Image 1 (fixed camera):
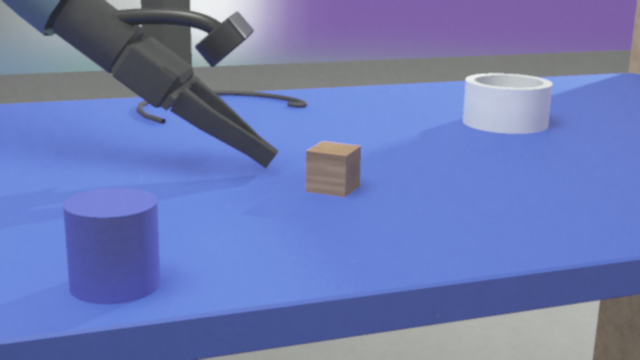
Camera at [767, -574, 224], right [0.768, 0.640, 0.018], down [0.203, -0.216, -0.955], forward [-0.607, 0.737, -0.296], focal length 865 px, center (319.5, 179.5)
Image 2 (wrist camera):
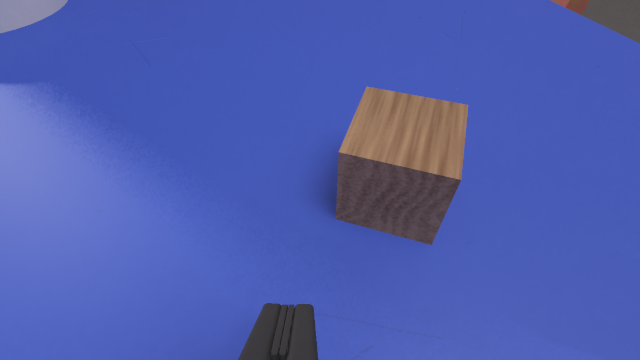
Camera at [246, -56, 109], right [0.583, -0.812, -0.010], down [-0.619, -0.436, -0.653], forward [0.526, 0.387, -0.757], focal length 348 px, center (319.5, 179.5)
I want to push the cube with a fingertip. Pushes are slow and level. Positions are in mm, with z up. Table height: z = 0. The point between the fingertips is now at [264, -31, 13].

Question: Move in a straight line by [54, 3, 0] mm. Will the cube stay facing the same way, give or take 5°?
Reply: Yes.
